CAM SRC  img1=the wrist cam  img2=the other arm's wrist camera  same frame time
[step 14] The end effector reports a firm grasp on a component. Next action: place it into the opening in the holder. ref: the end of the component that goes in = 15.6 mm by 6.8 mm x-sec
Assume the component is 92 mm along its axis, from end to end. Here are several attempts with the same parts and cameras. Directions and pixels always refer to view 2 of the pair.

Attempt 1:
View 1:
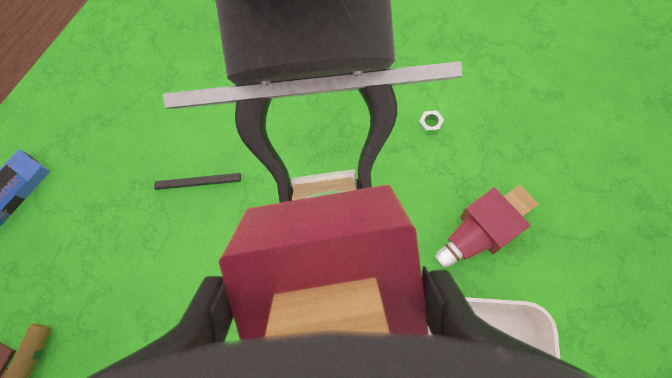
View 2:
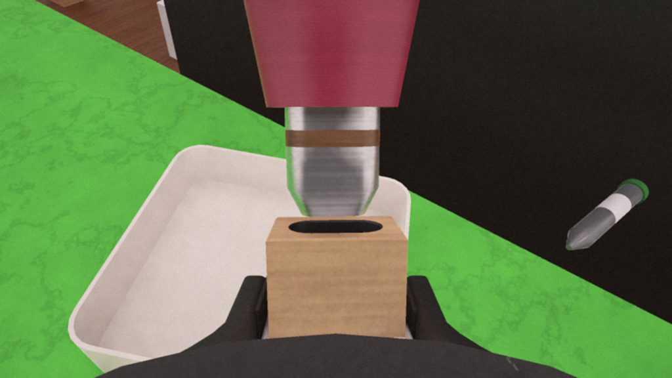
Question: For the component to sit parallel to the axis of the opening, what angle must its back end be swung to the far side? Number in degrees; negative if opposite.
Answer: 0

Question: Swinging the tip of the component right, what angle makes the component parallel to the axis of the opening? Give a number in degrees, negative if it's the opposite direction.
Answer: 0

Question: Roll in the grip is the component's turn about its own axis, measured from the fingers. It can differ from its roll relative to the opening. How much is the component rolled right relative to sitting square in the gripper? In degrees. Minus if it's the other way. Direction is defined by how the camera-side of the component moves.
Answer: 9

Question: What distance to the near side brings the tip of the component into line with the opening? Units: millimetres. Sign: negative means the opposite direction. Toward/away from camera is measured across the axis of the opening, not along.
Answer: -7.5

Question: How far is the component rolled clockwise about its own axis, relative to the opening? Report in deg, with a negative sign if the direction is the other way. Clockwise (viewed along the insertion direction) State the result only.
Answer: -2

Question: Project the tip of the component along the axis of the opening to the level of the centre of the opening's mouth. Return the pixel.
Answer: (333, 237)

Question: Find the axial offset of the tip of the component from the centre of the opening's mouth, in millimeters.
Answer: 4.4 mm

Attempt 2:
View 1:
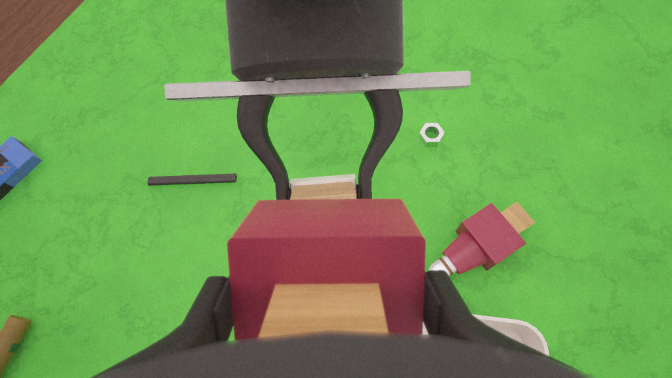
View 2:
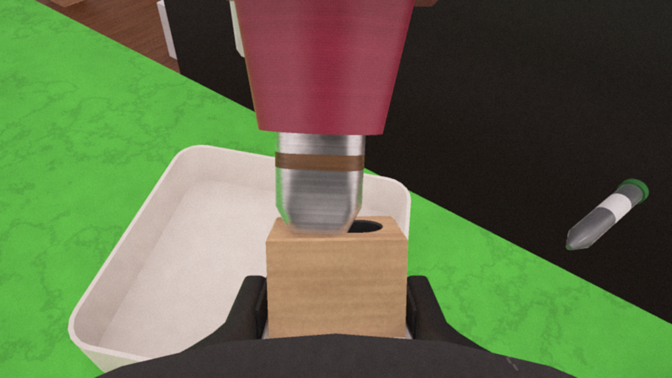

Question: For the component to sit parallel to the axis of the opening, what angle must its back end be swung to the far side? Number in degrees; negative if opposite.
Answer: 2

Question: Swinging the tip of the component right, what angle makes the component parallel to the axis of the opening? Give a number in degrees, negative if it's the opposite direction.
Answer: 2

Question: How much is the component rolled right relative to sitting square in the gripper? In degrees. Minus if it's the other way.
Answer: 0

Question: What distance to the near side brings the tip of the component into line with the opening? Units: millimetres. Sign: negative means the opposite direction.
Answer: -3.8

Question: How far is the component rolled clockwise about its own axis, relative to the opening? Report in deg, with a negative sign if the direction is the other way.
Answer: 3

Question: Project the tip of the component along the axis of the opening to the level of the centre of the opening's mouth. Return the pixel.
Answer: (317, 231)

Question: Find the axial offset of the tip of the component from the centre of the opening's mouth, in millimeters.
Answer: 0.4 mm

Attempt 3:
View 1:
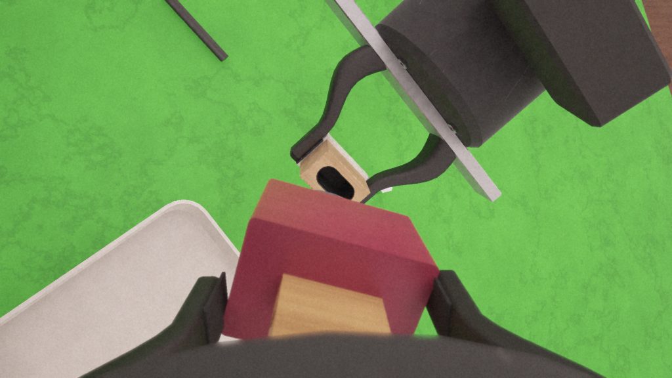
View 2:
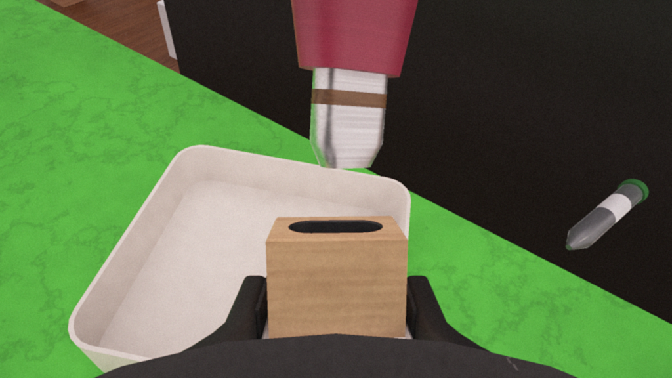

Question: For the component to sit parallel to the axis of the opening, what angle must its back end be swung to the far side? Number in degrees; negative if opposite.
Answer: 1

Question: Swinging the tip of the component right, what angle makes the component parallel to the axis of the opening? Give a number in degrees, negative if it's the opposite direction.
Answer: 4

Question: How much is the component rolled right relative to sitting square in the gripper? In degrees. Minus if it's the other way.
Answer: -18

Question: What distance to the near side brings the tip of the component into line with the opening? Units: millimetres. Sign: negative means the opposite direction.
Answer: 4.0

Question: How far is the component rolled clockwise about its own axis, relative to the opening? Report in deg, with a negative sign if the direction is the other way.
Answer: -31

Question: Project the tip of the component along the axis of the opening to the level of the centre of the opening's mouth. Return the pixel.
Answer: (345, 220)

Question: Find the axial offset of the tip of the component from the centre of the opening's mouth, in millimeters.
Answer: 11.0 mm

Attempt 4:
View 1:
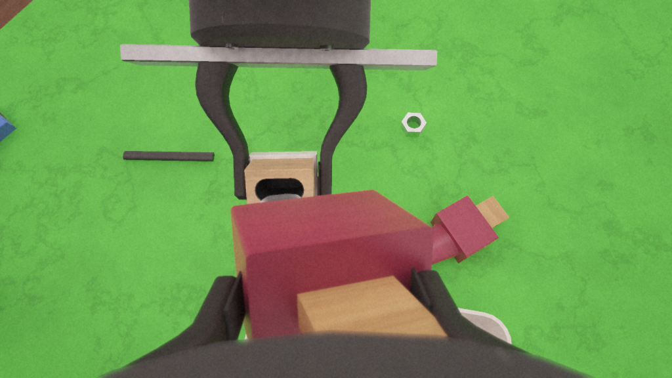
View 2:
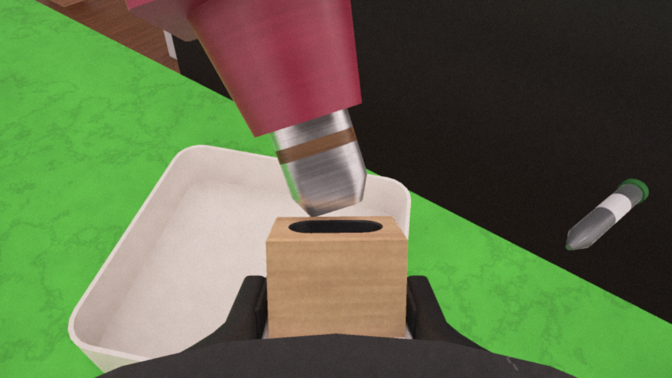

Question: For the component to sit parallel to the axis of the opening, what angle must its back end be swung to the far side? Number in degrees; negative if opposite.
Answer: 0

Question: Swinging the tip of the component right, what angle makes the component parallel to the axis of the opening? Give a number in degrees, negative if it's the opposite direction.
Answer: -17

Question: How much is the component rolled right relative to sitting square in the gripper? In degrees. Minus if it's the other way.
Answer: 0

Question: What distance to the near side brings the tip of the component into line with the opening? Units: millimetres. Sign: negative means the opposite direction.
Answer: 3.2

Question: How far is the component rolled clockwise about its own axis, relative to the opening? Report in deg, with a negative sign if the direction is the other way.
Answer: 0

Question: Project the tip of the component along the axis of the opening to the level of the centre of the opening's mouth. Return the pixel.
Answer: (336, 221)

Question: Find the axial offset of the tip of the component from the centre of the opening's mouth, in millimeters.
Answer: 2.9 mm
